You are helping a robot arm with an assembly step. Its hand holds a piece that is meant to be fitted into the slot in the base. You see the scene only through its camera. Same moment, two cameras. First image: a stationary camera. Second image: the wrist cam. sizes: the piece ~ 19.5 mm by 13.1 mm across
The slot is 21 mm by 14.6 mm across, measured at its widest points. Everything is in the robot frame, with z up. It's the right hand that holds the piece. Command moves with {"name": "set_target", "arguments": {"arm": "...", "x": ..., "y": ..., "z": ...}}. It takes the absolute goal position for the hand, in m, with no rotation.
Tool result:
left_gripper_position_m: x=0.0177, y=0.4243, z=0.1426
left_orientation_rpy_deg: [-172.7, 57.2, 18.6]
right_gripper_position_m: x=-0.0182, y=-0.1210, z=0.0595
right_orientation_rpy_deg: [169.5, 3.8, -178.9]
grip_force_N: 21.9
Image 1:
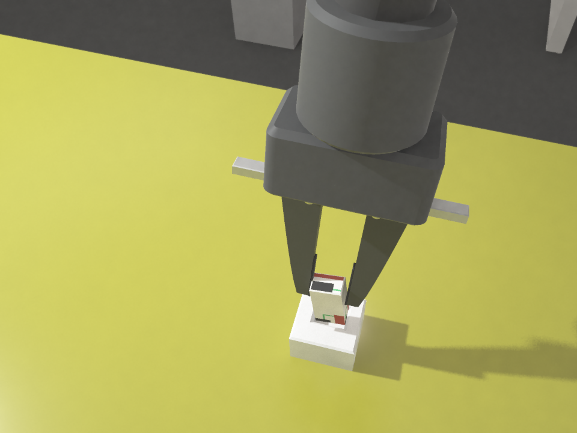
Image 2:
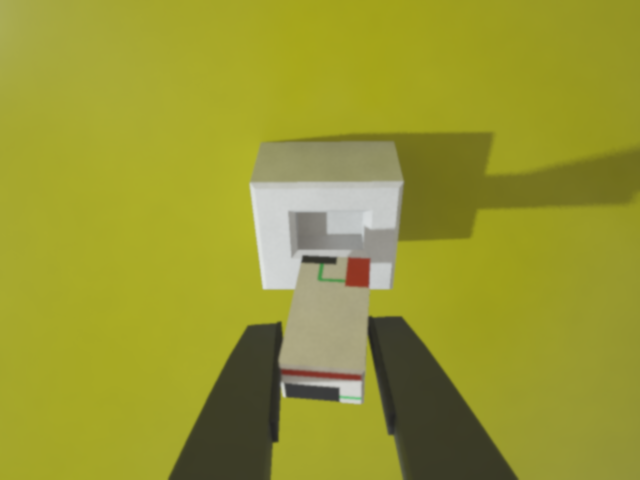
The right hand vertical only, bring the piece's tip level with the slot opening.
{"name": "set_target", "arguments": {"arm": "right", "x": -0.0182, "y": -0.1210, "z": 0.0488}}
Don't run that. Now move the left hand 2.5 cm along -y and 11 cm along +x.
{"name": "set_target", "arguments": {"arm": "left", "x": 0.1277, "y": 0.3993, "z": 0.1426}}
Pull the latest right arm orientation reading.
[169.5, 3.8, -178.9]
